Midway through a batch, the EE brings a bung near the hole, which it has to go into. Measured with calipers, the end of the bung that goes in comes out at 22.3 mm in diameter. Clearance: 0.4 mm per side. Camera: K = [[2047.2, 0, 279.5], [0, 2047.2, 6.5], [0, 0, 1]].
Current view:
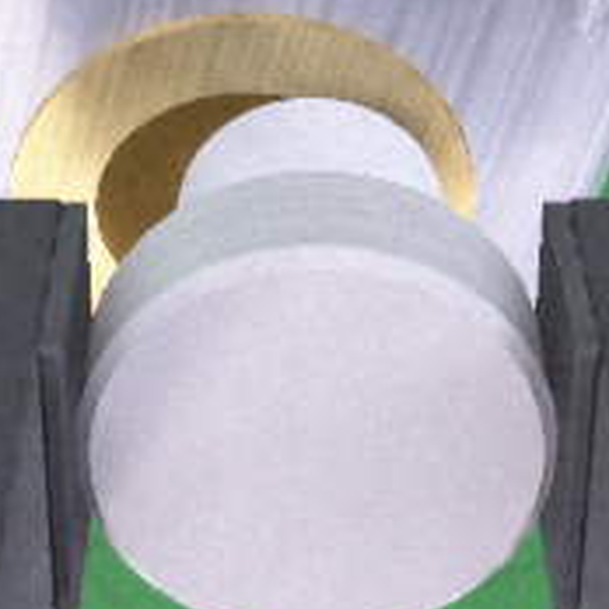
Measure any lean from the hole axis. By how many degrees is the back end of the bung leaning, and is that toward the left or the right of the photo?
2°, toward the left.
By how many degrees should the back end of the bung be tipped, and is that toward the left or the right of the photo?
2°, toward the right.
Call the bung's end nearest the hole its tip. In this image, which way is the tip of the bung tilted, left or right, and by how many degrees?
Right, 2 degrees
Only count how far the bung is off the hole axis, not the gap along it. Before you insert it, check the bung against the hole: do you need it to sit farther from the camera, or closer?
Farther
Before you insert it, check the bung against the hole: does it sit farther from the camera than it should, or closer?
Closer
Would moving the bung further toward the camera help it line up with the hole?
No
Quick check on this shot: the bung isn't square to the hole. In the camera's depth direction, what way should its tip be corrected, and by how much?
Toward the camera, 10°
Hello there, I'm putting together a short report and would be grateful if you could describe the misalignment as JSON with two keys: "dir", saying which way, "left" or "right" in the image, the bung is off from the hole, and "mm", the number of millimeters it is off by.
{"dir": "right", "mm": 5.2}
